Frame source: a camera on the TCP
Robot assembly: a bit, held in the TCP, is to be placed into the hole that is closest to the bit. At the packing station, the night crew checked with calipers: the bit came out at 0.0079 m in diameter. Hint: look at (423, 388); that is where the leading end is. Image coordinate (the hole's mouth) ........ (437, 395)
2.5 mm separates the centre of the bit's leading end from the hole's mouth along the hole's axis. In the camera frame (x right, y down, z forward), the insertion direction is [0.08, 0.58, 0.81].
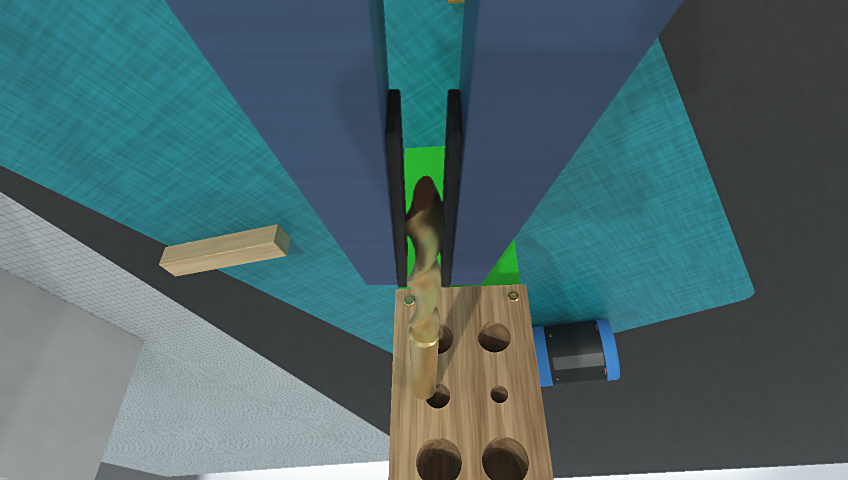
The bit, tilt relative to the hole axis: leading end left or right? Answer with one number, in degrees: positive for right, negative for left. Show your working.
Leading end at (423, 388)
50 mm back along its center line: (423, 321)
If it were straight, that would be at (407, 322)
The difference has a component of 15.9 px right
At about 4.04 px/mm, that's 15.9 / 4.04 = 3.9 mm
Its rear end leans asin(3.9 / 50) = 4° that way, so its leading end points left
=> -4
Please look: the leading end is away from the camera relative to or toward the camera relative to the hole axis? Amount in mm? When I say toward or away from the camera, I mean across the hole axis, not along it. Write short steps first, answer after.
Leading end at (423, 388), hole at (437, 395)
Gap along the axis ≈ 2.5 mm
Pushed straight in, it lands at (424, 390)
Its miss has a component of 7.8 px away from the camera
Scale that way ≈ 2.97 px/mm
Offset = 7.8 / 2.97 = 2.6 mm
=> Away, 2.6 mm
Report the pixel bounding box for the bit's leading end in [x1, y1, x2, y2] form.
[414, 379, 433, 397]
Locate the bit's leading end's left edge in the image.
(414, 390)
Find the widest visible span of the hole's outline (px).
25 px
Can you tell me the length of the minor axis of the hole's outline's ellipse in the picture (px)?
25 px
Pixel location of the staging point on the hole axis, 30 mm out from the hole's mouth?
(431, 362)
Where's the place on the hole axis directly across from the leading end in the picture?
(437, 393)
